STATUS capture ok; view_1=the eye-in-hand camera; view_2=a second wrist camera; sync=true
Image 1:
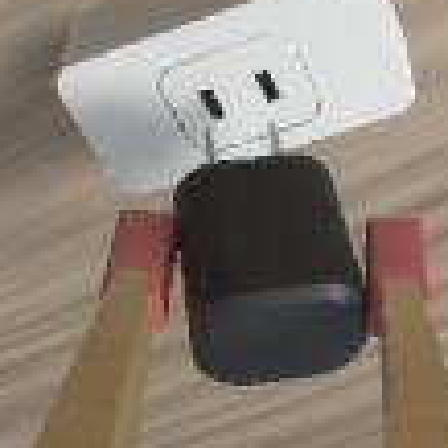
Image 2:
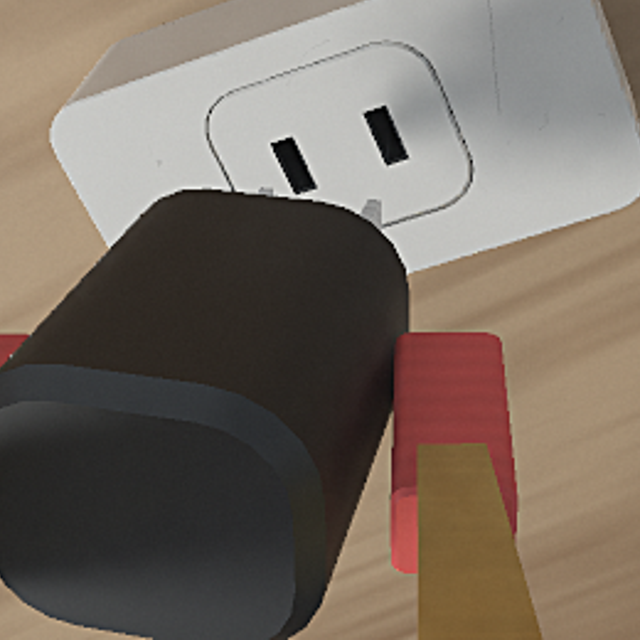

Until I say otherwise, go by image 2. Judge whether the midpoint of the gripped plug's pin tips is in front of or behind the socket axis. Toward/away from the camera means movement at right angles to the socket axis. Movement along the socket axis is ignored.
Behind

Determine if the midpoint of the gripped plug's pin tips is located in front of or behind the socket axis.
Behind

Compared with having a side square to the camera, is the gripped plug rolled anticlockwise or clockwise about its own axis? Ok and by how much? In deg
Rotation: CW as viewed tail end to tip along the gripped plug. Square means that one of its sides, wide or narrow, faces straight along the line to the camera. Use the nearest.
Anticlockwise, 28°

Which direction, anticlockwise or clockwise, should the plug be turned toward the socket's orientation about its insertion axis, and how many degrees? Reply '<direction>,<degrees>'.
anticlockwise,22

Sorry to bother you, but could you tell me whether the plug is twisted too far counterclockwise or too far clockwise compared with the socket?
Clockwise

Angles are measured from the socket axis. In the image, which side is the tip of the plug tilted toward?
Right

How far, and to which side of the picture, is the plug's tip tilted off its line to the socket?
9° to the right

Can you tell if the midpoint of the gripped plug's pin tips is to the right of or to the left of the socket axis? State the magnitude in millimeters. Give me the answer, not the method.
Left, 0.2 mm

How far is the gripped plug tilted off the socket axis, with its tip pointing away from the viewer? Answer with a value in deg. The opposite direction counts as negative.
1

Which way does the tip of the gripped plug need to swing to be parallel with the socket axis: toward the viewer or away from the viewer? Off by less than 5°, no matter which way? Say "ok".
ok
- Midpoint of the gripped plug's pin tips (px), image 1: (239, 136)
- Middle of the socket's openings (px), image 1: (239, 95)
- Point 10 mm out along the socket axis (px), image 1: (238, 125)
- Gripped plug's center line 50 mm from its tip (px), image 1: (283, 344)
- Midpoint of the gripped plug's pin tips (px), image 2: (321, 216)
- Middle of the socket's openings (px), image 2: (339, 151)
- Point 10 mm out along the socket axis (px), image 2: (329, 190)
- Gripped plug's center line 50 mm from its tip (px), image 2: (133, 526)
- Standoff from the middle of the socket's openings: 14.5 mm
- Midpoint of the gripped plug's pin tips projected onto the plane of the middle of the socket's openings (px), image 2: (336, 156)
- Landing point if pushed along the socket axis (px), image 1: (241, 92)
